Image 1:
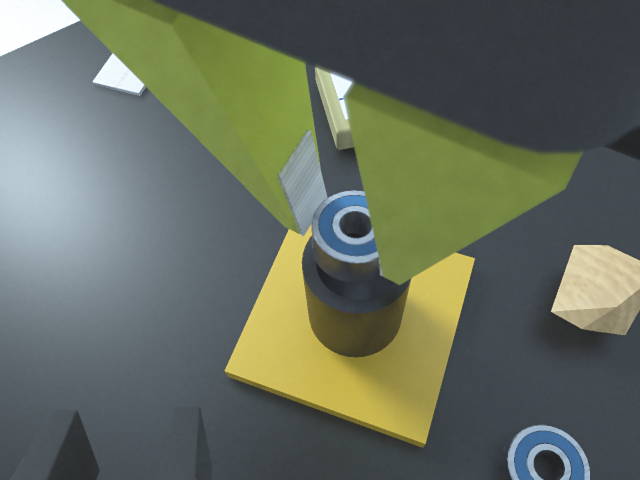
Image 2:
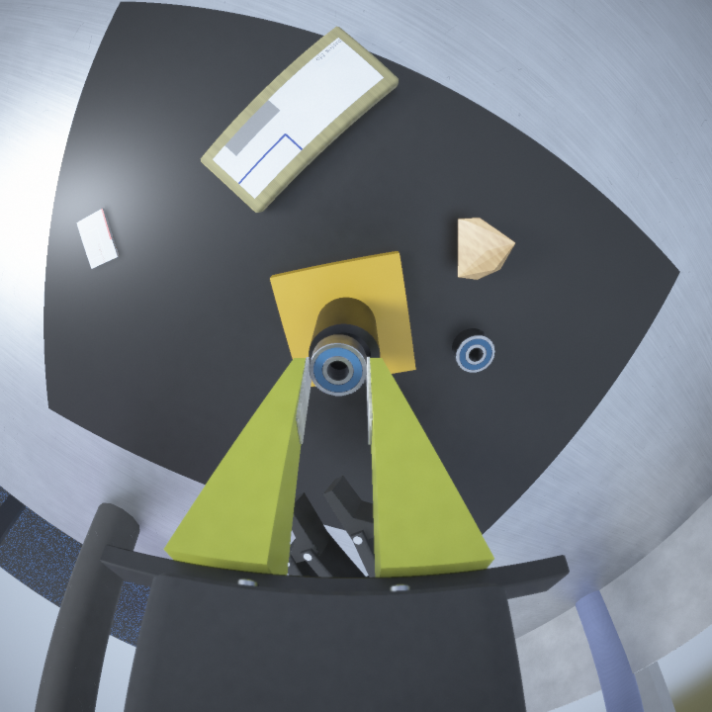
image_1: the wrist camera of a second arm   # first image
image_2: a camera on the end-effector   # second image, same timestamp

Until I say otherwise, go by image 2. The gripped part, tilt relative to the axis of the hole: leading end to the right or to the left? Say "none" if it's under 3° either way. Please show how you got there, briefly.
Leading end at (339, 360)
10 mm back along its center line: (337, 370)
If it were straight, that would be at (338, 371)
The difference has a component of 0.3 px to the left
At about 2.45 px/mm, that's 0.3 / 2.45 = 0.1 mm
Its tail end leans asin(0.1 / 10) = 1° that way, so its leading end points to the right
=> none
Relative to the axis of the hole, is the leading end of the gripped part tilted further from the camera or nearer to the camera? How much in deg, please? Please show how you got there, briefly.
Leading end at (339, 360)
10 mm back along its center line: (337, 370)
If it were straight, that would be at (338, 371)
The difference has a component of 1.6 px nearer to the camera
At about 2.13 px/mm, that's 1.6 / 2.13 = 0.8 mm
Its tail end leans asin(0.8 / 10) = 5° that way, so its leading end points further from the camera
=> further, 5°
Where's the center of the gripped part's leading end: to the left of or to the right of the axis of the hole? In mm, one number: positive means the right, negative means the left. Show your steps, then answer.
Leading end at (339, 360), hole at (344, 357)
Gap along the axis ≈ 5.3 mm
Pushed straight in, it lands at (339, 354)
Its miss has a component of 4.7 px to the left
Scale that way ≈ 2.24 px/mm
Offset = 4.7 / 2.24 = 2.1 mm
=> -2.1
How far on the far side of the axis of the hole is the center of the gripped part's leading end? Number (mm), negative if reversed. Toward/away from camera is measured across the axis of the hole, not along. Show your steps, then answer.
Image 2: leading end at (339, 360), hole at (344, 357)
Image 1: leading end at (353, 246), hole at (357, 261)
Let g be the gap along the axis, d the offset away from image 2's camera, and s the offset to the right in image 2
s ≈ -2.1 mm
In image 2 it looks 1.4 mm out along the axis: 0.46 g + 0.89 d + 0.01 s = 1.4
In image 1 it looks 4.3 mm out along the axis: 0.46 g - 0.75 d - 0.47 s = 4.3
Solving: g = 5.3 mm, d = -1.2 mm
=> -1.2
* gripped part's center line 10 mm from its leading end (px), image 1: (355, 226)
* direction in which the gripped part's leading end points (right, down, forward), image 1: [0.00, 0.55, 0.83]
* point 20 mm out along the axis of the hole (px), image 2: (342, 380)
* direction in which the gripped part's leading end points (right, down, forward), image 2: [0.01, -0.38, 0.92]
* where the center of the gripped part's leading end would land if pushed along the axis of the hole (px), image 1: (353, 255)
